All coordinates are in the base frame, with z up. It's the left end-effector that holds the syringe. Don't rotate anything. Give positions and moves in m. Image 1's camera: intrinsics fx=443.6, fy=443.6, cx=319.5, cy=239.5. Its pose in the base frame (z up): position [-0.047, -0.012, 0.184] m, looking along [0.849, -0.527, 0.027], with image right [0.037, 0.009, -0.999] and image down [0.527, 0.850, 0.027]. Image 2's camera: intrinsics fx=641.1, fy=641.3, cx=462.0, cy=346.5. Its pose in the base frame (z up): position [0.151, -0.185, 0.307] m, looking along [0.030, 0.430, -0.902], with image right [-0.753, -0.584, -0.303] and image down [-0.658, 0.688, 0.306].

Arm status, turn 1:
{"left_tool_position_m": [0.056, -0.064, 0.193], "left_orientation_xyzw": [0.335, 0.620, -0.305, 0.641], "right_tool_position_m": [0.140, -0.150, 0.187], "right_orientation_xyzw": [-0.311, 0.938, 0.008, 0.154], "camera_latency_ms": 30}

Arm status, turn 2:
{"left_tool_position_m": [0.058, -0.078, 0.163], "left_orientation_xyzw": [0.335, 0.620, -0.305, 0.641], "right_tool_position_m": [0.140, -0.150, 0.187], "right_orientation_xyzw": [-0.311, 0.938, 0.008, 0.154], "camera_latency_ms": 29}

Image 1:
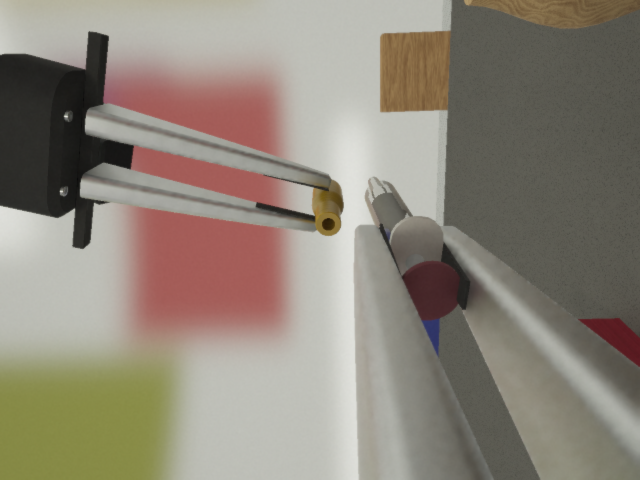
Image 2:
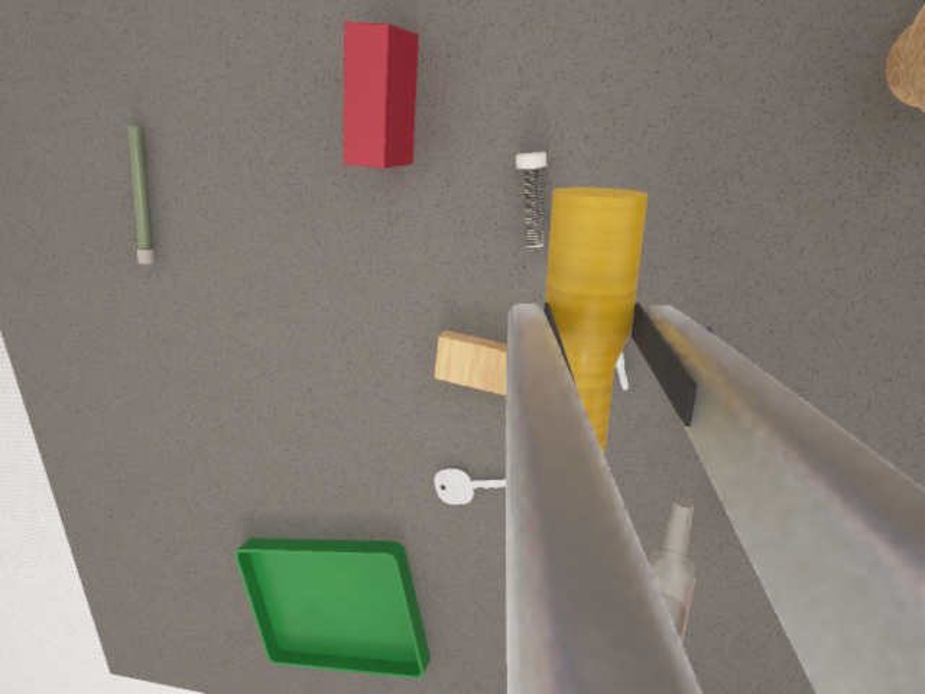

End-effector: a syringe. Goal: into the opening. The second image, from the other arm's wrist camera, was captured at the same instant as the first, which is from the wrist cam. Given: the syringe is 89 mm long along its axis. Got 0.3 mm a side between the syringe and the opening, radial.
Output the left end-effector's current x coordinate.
0.058 m
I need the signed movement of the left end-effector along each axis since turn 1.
[0.002, -0.014, -0.030]
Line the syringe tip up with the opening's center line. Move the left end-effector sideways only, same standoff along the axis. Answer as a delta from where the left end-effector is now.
[0.020, 0.015, 0.018]
